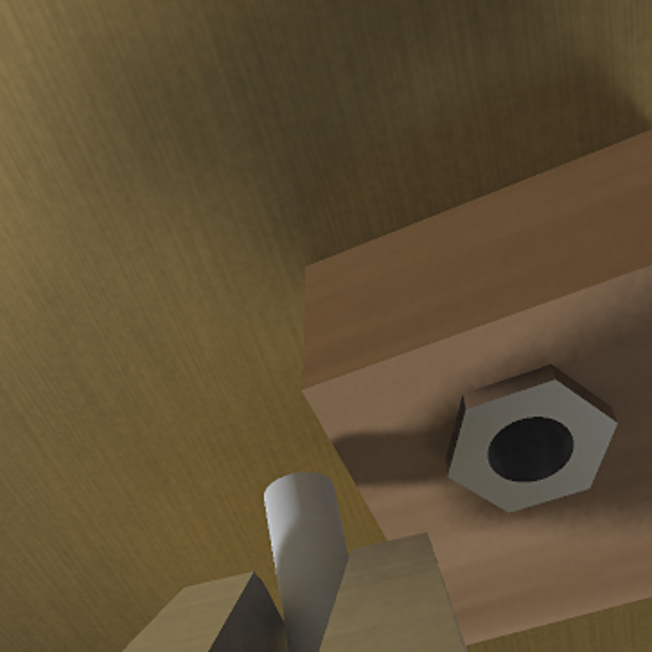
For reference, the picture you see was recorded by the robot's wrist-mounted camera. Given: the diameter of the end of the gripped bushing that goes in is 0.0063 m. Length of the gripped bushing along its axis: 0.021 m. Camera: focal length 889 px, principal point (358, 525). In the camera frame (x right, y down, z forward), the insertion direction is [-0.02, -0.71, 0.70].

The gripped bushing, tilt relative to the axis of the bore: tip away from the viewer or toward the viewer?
toward
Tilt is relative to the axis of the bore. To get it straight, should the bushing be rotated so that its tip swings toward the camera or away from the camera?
Away from the camera
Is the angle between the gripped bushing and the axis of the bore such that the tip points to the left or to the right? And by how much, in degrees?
left, 8 degrees
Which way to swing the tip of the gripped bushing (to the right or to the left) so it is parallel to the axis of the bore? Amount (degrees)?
right, 8 degrees
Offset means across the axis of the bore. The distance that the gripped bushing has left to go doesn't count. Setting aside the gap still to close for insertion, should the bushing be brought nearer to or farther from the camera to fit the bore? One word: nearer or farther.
nearer
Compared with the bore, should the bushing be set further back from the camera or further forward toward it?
Further forward
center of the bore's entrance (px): (530, 450)
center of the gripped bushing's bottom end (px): (299, 492)
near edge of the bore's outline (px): (531, 417)
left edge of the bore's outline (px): (487, 455)
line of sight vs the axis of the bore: 42 degrees
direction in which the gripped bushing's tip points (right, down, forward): [-0.19, -0.84, 0.51]
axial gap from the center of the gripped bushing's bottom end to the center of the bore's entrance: 1.0 mm
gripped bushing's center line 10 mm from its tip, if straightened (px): (296, 577)
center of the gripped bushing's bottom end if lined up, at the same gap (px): (532, 458)
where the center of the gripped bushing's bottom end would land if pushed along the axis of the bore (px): (299, 484)
